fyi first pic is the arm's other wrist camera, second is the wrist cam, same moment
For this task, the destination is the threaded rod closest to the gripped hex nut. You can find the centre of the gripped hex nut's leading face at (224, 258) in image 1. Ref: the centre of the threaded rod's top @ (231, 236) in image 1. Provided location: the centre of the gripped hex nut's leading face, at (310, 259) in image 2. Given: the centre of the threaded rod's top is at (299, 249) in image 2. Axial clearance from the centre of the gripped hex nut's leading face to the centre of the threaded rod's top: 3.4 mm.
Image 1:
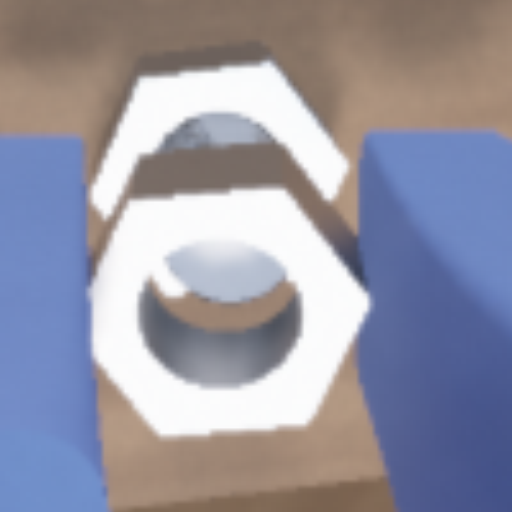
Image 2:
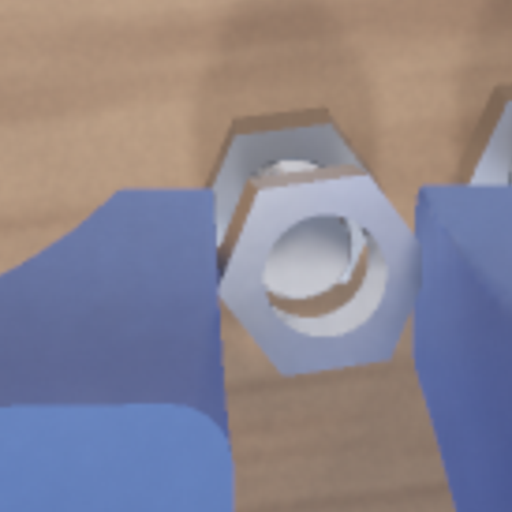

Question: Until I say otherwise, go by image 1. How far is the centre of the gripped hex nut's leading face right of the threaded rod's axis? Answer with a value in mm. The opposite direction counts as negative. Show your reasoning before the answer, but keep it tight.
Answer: Leading end at (224, 258), threaded rod at (231, 236)
Gap along the axis ≈ 3.4 mm
Pushed straight on, it lands at (220, 240)
Its miss has a component of 11.7 px left
Scale that way ≈ 18.86 px/mm
Offset = 11.7 / 18.86 = 0.6 mm
Final answer: -0.6

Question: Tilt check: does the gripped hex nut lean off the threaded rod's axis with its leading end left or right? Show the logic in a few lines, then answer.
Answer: Leading end at (224, 258)
10 mm back along its center line: (217, 343)
If it were straight, that would be at (236, 319)
The difference has a component of 23.5 px left
At about 20.78 px/mm, that's 23.5 / 20.78 = 1.1 mm
Its tail end leans asin(1.1 / 10) = 6° that way, so its leading end points right
Final answer: right

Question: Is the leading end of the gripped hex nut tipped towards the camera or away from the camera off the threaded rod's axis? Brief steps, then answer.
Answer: Leading end at (224, 258)
10 mm back along its center line: (217, 343)
If it were straight, that would be at (236, 319)
The difference has a component of 19.8 px away from the camera
At about 19.65 px/mm, that's 19.8 / 19.65 = 1.0 mm
Its tail end leans asin(1.0 / 10) = 6° that way, so its leading end points towards the camera
Final answer: towards

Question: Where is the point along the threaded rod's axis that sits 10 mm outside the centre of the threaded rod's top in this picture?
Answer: (244, 294)

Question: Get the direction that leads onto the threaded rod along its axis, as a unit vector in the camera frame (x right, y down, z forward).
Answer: [-0.03, -0.30, 0.95]

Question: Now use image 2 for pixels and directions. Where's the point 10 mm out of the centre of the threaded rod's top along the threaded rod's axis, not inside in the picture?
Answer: (307, 290)

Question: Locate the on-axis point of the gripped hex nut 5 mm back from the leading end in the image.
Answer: (321, 271)

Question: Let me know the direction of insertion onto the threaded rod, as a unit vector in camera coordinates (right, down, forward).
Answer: [-0.03, -0.30, 0.95]

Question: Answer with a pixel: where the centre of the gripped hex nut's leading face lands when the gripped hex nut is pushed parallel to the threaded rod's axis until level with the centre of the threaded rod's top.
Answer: (307, 246)
